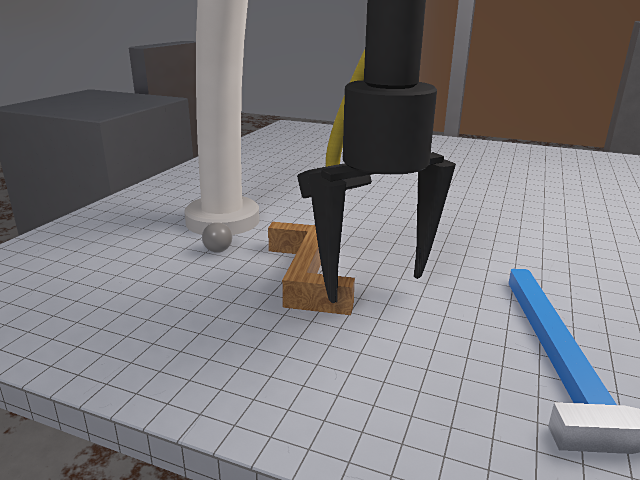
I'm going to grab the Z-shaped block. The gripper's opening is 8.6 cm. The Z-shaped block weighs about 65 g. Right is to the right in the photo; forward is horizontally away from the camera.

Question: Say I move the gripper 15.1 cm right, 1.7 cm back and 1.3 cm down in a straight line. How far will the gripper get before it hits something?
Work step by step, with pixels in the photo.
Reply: Path of the gripper's tip: [377, 289] to [550, 314]
Height above the table: 1.7 cm to 0.4 cm
After 9.0 cm, a finger hits the hammer at [520, 285].
Answer: About 9.0 cm
